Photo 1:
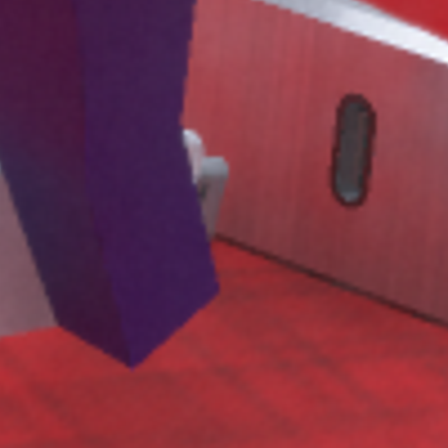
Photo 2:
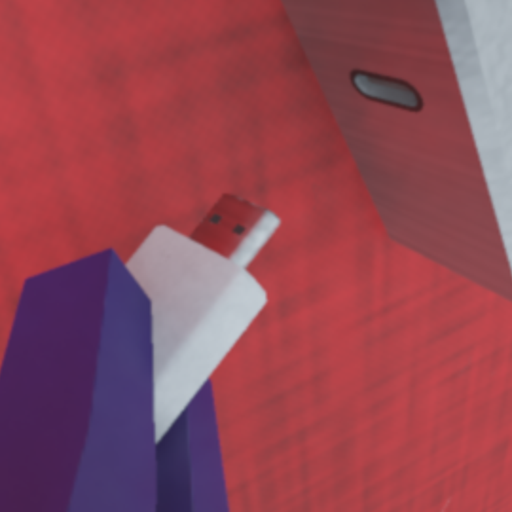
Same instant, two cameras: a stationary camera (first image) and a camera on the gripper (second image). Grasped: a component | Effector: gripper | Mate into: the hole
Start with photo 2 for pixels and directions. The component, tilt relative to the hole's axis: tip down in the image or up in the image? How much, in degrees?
9° up
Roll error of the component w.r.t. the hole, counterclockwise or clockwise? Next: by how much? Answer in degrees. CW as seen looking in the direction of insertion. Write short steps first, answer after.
Across its tip, its midline runs from (226, 196) to (279, 218)
Matched to the hole, that would run from (227, 197) to (278, 216)
So it's rolled about 4° clockwise
=> 4° clockwise
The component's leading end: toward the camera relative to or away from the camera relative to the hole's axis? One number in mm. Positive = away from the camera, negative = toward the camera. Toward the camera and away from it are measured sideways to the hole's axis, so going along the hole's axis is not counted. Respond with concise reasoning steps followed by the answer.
Photo 2: tip at (251, 206), hole at (384, 90)
Photo 1: tip at (208, 204), hole at (352, 151)
Let g be the gap along the axis, d the offset away from photo 2's camera, and s the offset downward in photo 2
s ≈ -0.4 mm
In photo 2 it looks 16.8 mm out along the axis: 0.89 g + 0.47 d = 16.8
In photo 1 it looks 0.8 mm across the axis (down is positive): 0.98 d - 0.18 s = 0.8
Solving: g = 18.5 mm, d = 0.7 mm
=> 0.7
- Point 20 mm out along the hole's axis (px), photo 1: (196, 197)
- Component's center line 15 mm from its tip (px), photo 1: (99, 221)
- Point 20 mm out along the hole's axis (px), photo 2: (245, 217)
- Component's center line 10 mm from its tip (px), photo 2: (193, 280)
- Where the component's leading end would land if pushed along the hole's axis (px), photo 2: (379, 89)
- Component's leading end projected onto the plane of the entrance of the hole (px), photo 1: (353, 161)
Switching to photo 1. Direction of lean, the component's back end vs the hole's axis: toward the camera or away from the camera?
Toward
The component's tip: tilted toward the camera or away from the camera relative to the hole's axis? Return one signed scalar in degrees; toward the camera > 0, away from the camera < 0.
-8
